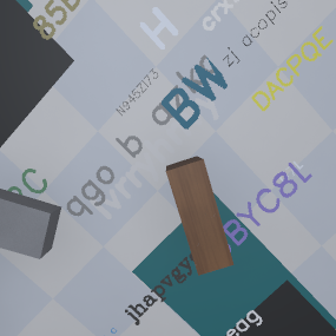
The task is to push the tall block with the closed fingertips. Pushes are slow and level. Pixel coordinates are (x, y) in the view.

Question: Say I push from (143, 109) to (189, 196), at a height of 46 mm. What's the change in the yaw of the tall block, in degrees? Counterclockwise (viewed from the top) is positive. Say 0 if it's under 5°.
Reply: 0
